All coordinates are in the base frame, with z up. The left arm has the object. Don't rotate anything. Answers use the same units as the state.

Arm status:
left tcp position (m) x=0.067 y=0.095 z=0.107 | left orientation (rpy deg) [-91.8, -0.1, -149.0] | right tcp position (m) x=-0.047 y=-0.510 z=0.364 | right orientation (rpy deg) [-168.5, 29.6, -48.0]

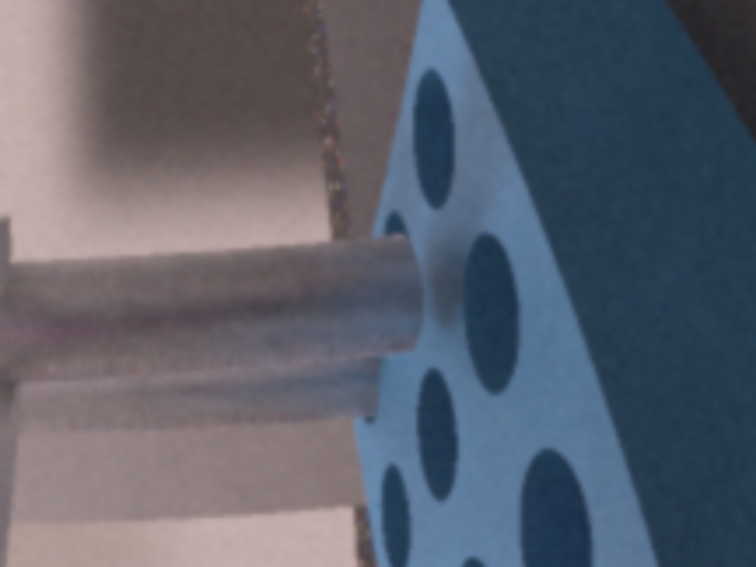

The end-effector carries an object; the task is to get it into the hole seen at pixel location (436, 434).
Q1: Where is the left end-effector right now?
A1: x=0.067 y=0.095 z=0.107
